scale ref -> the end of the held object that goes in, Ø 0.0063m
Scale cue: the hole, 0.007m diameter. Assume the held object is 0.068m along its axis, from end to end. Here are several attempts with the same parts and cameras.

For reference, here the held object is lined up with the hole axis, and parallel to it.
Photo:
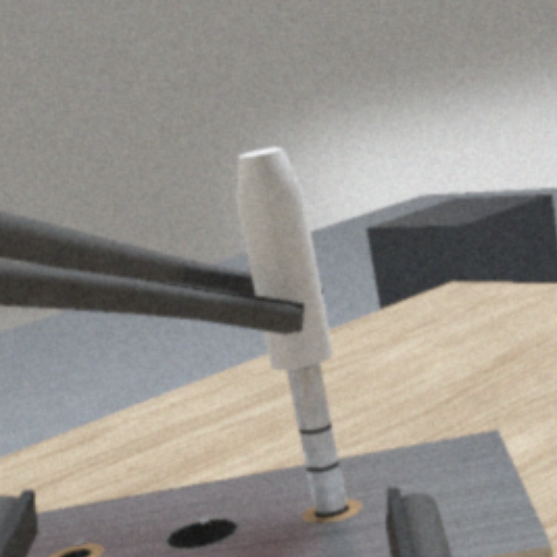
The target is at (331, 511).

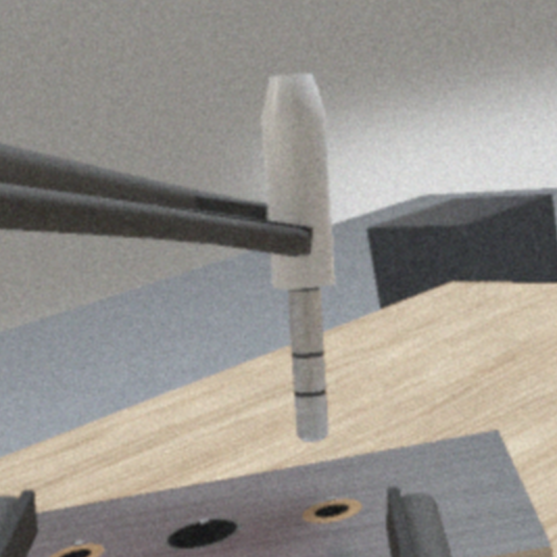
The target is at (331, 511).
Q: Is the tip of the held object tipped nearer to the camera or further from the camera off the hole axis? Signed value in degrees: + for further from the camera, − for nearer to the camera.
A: -4
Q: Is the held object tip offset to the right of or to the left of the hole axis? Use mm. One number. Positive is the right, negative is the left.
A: -0.9
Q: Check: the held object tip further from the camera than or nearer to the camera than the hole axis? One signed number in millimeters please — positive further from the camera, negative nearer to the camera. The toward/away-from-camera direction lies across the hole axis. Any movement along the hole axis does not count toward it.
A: 9.0

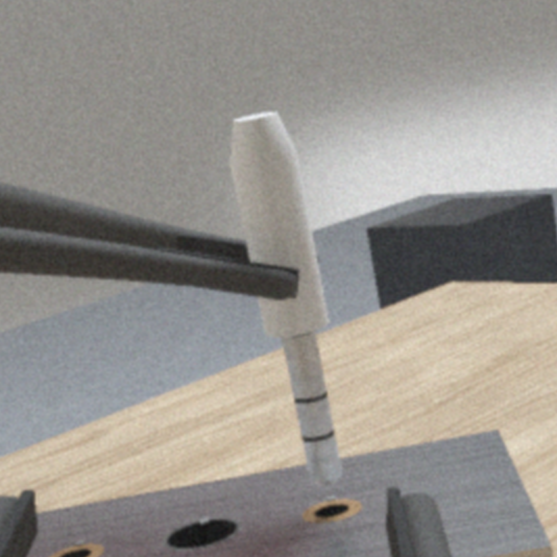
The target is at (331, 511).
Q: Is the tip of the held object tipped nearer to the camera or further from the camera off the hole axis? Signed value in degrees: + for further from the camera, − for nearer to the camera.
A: 0
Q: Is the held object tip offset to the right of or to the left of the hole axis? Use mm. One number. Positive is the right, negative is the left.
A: 0.3
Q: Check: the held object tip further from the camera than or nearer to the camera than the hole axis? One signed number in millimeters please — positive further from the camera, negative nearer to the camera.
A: 0.0
